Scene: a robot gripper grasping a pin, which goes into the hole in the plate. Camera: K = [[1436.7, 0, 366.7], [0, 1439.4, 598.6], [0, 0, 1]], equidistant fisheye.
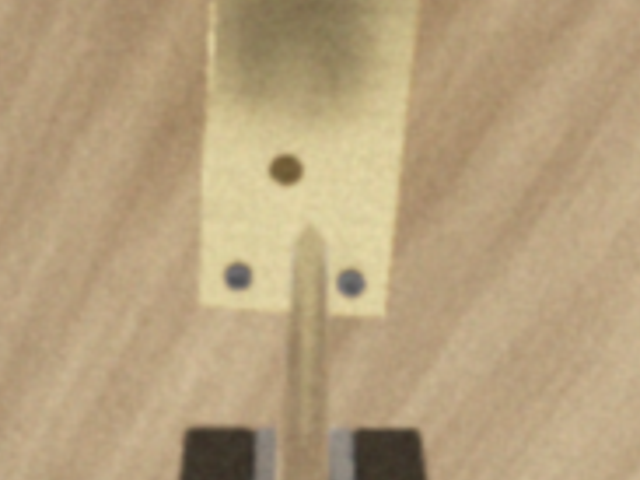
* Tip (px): [310, 224]
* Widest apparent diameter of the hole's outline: 37 px
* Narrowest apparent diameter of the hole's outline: 34 px
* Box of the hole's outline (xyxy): [268, 153, 304, 187]
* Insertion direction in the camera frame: [-0.05, -0.61, 0.79]
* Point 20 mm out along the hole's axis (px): [285, 226]
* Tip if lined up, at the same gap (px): [286, 221]
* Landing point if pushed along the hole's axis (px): [309, 172]

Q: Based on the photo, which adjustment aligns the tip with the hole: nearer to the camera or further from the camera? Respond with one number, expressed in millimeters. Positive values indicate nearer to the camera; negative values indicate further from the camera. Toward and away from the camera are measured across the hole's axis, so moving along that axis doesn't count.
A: 0.4

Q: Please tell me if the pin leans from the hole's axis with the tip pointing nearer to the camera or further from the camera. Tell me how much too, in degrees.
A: Nearer, 5.1°

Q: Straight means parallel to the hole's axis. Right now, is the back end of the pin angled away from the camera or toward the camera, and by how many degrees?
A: Away from the camera, 5.1 degrees
